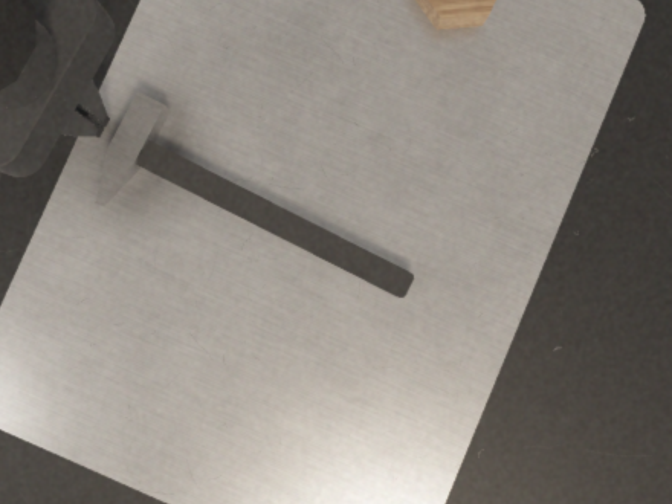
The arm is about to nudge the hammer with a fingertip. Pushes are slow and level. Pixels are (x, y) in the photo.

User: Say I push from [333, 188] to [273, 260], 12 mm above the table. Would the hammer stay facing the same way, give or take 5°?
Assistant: No
